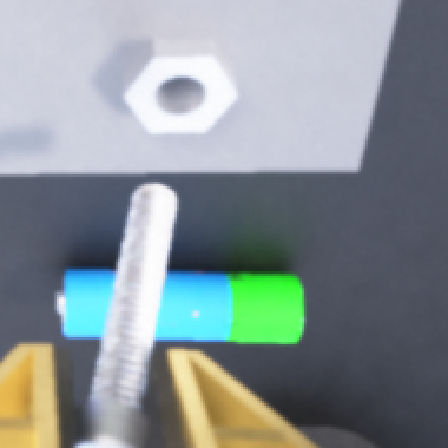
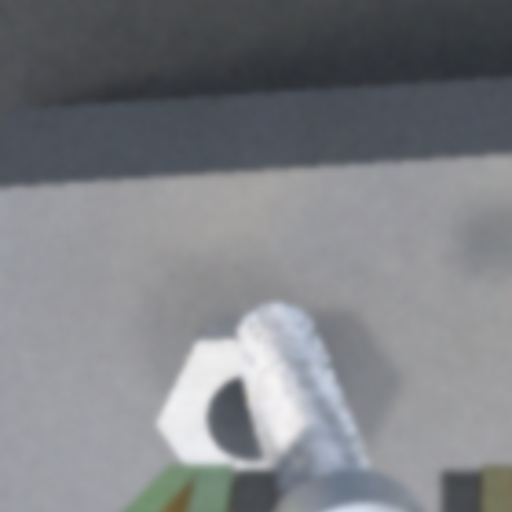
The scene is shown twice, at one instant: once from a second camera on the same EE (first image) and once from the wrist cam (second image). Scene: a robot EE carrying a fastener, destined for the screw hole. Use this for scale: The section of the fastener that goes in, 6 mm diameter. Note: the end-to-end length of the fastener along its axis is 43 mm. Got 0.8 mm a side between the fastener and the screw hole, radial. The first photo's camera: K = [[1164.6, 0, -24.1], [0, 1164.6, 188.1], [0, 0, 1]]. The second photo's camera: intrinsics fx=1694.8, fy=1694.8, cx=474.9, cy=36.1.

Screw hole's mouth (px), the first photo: [180, 95]
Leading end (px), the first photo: [155, 198]
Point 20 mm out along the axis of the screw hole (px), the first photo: [192, 202]
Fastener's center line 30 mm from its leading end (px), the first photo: [120, 375]
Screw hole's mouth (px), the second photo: [251, 418]
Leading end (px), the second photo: [275, 339]
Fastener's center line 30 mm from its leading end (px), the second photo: [329, 499]
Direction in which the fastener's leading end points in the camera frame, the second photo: [-0.22, -0.13, 0.97]
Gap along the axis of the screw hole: 10.2 mm
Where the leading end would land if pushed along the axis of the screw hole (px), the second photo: [287, 300]
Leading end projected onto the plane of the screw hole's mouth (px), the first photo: [150, 146]

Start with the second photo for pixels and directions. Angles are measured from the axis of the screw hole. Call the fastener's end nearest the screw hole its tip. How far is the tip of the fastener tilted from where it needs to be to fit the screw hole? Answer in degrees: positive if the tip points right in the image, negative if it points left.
-11°

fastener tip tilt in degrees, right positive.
-11

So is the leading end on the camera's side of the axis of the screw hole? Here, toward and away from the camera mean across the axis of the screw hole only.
Yes

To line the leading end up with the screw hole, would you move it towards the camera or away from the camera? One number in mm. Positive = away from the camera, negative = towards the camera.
+10.3

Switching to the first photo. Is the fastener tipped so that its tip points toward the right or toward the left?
Its tip points toward the right.

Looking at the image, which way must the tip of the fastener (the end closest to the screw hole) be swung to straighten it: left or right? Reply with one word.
left
